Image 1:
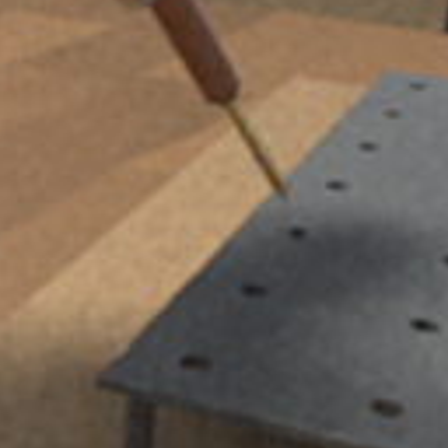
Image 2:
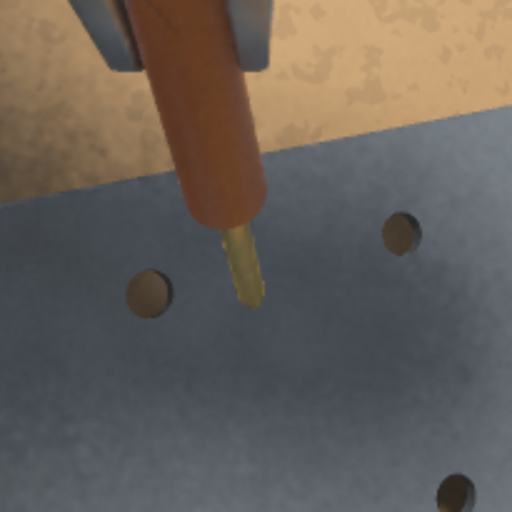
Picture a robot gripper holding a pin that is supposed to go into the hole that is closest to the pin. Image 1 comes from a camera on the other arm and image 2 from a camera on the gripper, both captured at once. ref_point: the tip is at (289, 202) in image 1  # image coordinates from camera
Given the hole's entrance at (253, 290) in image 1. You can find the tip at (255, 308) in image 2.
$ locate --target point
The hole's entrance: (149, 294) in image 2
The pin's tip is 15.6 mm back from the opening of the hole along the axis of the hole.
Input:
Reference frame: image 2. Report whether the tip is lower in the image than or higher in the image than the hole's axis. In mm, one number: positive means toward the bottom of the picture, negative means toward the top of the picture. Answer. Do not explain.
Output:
2.3
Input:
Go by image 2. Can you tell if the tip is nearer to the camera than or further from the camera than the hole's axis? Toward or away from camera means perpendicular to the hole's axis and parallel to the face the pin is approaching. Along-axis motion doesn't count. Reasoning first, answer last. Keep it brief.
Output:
Image 2: tip at (255, 308), hole at (149, 294)
Image 1: tip at (289, 202), hole at (253, 290)
Let g be the gap along the axis, d the offset away from image 2's camera, and s the offset downward in image 2
s ≈ 2.3 mm
In image 2 it looks 9.9 mm out along the axis: 0.26 g + 0.96 d - 0.03 s = 9.9
In image 1 it looks 16.0 mm out along the axis: 0.91 g + 0.39 d - 0.17 s = 16.0
Solving: g = 15.3 mm, d = 6.2 mm
Answer: Further
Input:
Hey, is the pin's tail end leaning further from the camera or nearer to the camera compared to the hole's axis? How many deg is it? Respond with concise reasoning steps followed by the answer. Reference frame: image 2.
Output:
Tip at (255, 308)
30 mm back along its center line: (217, 159)
If it were straight, that would be at (382, 301)
The difference has a component of 134.6 px nearer to the camera
At about 11.85 px/mm, that's 134.6 / 11.85 = 11.4 mm
Its tail end leans asin(11.4 / 30) = 22° that way, so its tip points further from the camera
Answer: Nearer, 22 degrees
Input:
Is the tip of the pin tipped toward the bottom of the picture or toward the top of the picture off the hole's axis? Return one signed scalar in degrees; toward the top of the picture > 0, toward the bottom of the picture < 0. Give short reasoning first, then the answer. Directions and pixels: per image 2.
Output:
Tip at (255, 308)
30 mm back along its center line: (217, 159)
If it were straight, that would be at (382, 301)
The difference has a component of 154.1 px toward the top of the picture
At about 12.74 px/mm, that's 154.1 / 12.74 = 12.1 mm
Its tail end leans asin(12.1 / 30) = 24° that way, so its tip points toward the bottom of the picture
Answer: -24
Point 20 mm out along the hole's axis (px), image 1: (264, 185)
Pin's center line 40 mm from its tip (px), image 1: (177, 14)
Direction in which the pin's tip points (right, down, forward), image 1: [0.54, 0.71, 0.44]
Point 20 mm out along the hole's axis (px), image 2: (207, 287)
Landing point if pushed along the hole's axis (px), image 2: (206, 311)
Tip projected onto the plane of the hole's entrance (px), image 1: (280, 281)
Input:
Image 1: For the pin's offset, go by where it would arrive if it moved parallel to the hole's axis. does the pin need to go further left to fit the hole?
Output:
yes
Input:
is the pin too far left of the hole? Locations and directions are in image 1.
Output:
no
